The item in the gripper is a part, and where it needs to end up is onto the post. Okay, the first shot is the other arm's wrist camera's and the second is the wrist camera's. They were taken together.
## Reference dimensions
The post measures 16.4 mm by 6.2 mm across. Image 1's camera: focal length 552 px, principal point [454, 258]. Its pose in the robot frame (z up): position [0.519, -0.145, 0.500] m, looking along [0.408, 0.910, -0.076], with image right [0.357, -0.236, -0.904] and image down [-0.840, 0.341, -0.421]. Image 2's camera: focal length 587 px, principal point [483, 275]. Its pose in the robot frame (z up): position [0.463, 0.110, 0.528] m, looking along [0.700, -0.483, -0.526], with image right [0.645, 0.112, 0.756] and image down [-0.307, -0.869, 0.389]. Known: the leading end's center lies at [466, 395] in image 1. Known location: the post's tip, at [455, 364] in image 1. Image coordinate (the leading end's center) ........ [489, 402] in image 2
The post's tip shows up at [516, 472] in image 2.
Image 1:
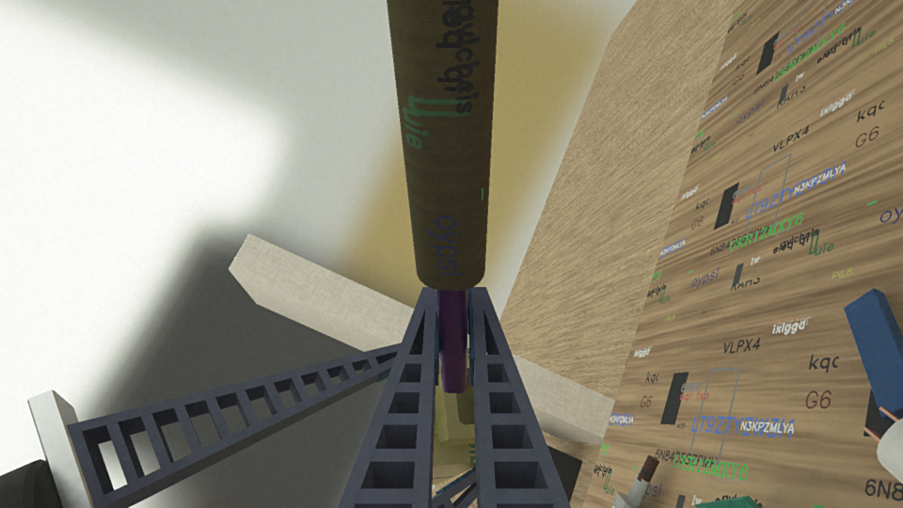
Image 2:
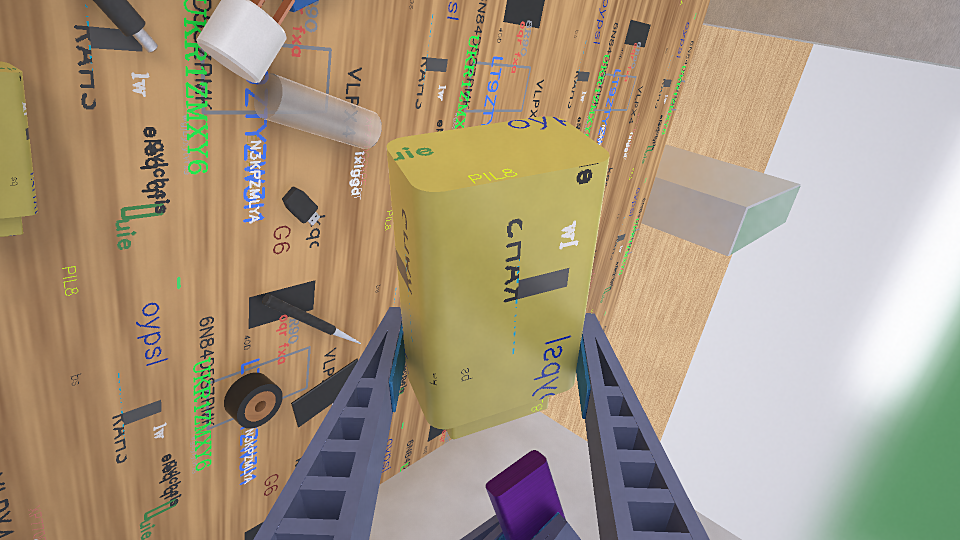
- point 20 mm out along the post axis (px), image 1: [456, 396]
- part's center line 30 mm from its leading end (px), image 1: [438, 418]
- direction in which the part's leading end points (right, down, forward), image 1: [0.30, -0.47, -0.83]
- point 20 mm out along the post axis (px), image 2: [494, 409]
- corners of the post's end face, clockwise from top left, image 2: [482, 485], [534, 448], [549, 459], [496, 498]
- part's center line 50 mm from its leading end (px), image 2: [495, 221]
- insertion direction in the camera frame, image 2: [0.28, 0.87, 0.41]
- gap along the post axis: 20.3 mm
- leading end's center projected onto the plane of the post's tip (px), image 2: [511, 464]
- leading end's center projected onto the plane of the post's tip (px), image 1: [467, 362]

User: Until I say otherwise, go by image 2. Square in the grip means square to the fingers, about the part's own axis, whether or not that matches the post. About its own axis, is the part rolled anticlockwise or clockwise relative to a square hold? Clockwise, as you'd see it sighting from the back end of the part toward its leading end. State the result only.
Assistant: anticlockwise

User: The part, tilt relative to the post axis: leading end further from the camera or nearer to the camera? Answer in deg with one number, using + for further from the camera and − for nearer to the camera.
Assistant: 15

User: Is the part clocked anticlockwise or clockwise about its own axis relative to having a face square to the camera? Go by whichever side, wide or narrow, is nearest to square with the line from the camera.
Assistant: anticlockwise

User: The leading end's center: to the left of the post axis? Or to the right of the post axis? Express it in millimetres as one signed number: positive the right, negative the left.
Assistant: -0.4

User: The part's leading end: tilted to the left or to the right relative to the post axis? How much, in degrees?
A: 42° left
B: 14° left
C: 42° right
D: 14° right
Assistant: B

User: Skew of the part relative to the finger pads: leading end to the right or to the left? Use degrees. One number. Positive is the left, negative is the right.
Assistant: 0

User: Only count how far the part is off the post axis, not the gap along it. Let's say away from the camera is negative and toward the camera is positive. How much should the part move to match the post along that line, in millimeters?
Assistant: +3.1 mm

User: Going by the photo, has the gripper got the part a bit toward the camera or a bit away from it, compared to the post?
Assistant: A bit away from the camera, 3.1 mm.

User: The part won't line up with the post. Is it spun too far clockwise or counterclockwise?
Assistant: It's spun 11° too far clockwise.

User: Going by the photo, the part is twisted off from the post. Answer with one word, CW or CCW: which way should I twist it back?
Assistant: CCW

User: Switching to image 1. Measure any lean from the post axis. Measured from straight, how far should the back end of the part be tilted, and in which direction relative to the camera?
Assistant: 9°, toward the camera

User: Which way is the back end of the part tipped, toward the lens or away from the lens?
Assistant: Away from the lens
